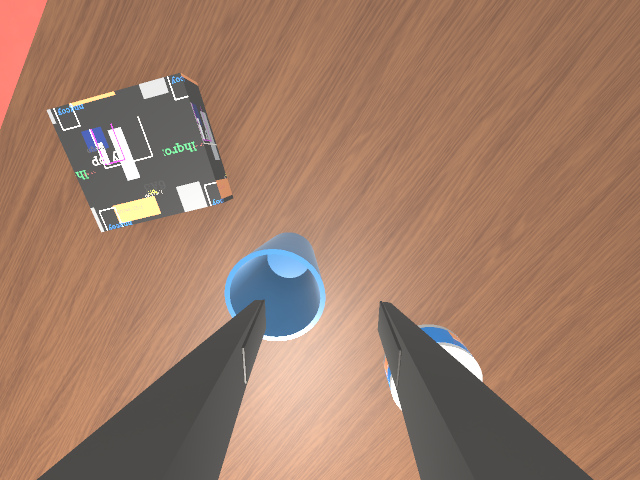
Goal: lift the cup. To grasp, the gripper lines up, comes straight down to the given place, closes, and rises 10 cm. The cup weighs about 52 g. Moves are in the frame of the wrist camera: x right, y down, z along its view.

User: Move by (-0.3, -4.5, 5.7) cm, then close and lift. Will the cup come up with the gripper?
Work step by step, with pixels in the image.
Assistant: Open fingertips: (275, 233) and (358, 234)
Their height above the table: 5.5 cm
Way in: a finger hits the cup at (267, 254).
Answer: No.

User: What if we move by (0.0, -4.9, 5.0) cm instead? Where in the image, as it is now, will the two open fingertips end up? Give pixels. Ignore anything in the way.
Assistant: (278, 227) and (364, 228)
